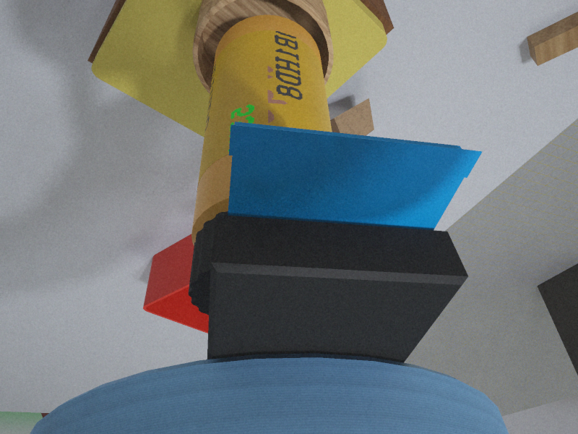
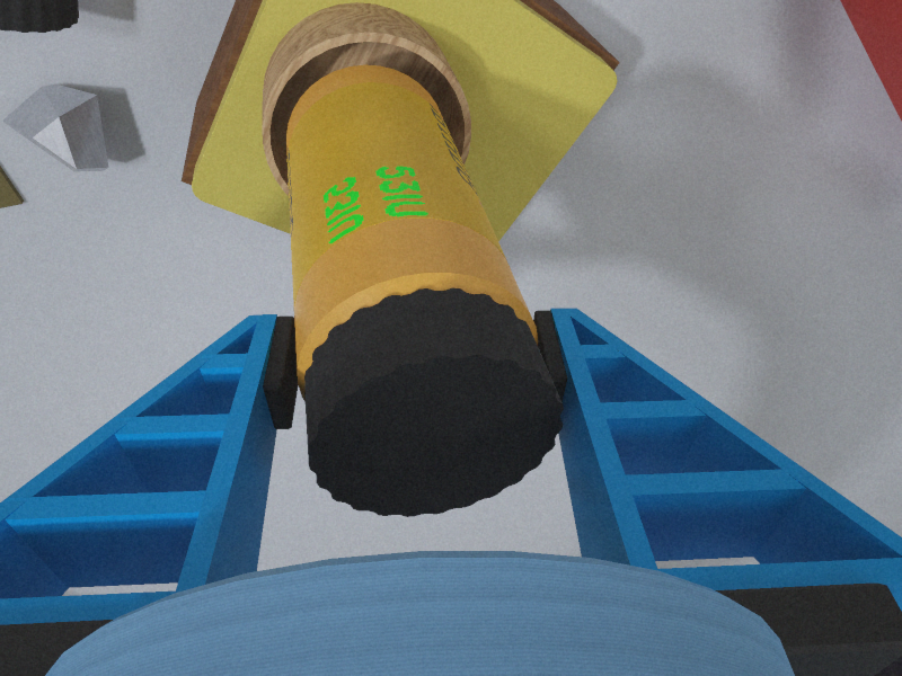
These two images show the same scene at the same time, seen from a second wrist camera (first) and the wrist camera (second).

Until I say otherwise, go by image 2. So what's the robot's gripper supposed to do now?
It's lined up and straight, so guide it straight in.
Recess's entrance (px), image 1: (263, 62)
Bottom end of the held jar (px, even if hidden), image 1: (268, 64)
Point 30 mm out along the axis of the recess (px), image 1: (263, 120)
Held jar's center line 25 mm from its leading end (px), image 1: (268, 111)
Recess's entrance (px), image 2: (370, 142)
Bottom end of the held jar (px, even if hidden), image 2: (367, 141)
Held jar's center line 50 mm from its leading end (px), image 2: (399, 278)
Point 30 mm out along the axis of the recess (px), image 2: (388, 213)
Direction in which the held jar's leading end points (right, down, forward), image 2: [-0.21, -0.68, 0.70]
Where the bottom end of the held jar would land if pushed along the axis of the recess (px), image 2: (366, 137)
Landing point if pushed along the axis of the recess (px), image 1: (268, 60)
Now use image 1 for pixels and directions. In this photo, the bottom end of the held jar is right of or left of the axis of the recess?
Right
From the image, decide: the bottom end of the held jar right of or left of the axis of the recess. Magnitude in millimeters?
Right, 1.4 mm
